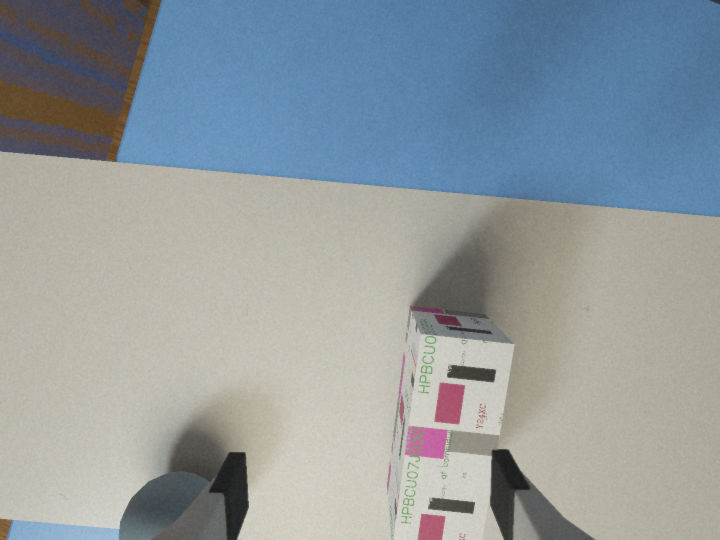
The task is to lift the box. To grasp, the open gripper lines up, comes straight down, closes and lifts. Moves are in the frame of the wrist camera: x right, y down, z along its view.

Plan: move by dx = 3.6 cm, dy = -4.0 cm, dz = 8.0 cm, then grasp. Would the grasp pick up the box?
Yes

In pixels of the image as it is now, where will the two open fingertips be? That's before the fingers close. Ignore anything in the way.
(357, 329) and (520, 327)
